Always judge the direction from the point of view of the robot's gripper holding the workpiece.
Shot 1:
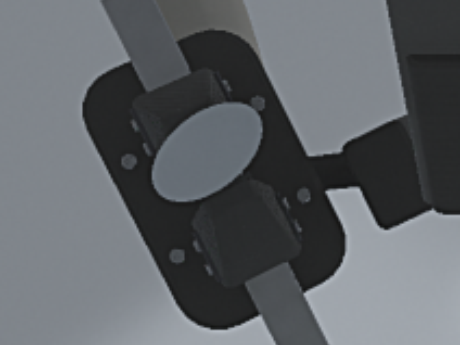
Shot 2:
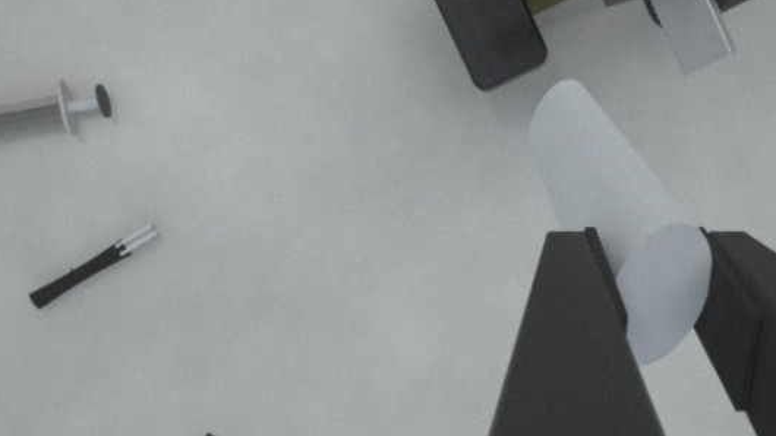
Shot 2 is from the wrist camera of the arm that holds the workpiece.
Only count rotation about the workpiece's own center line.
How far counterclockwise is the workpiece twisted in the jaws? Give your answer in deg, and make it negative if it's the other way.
-16
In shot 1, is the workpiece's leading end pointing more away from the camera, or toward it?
Toward
